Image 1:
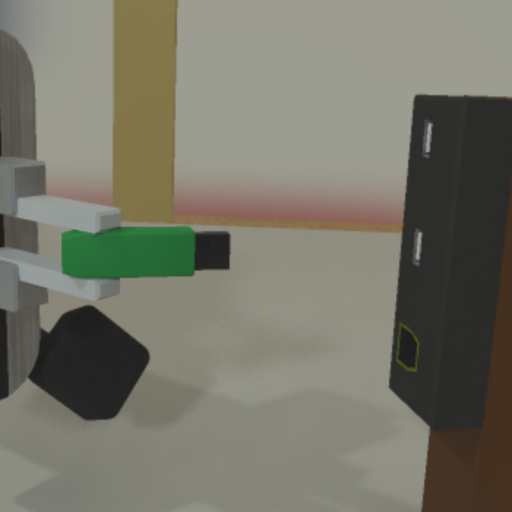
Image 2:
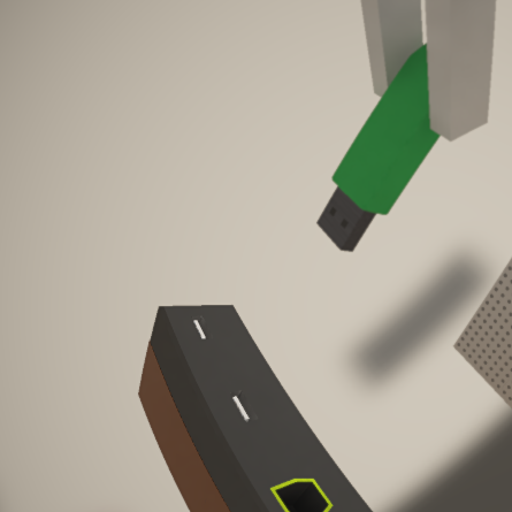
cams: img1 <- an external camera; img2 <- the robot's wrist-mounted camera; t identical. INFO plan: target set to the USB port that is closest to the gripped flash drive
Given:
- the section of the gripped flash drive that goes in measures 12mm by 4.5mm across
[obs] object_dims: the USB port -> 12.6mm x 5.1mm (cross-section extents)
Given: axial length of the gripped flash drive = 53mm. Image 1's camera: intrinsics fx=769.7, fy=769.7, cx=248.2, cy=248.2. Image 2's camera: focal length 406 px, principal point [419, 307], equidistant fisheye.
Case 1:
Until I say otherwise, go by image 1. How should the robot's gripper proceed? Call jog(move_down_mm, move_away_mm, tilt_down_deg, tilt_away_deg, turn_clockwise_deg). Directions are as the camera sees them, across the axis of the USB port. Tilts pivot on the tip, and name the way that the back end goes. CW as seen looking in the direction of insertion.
jog(-0.1, -0.2, 0, 0, 0)
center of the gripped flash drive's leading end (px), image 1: [228, 250]
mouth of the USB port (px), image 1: [417, 246]
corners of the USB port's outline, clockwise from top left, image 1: [415, 227], [422, 230], [418, 266], [412, 262]
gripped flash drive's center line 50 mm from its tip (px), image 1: [72, 253]
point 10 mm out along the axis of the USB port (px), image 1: [390, 247]
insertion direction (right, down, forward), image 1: [0.97, -0.02, 0.25]
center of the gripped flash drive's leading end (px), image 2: [333, 237]
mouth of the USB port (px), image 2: [243, 405]
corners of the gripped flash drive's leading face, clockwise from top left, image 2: [315, 223], [328, 225], [353, 252], [340, 251]
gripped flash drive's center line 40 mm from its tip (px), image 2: [422, 98]
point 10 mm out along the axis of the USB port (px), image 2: [253, 386]
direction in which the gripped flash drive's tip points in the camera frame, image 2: [-0.55, 0.74, 0.38]
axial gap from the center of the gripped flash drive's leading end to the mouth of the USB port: 67.3 mm
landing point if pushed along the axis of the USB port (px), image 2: [243, 406]
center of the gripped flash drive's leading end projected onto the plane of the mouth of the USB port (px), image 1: [416, 247]
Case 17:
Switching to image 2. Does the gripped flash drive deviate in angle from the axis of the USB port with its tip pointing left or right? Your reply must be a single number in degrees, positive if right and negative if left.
0
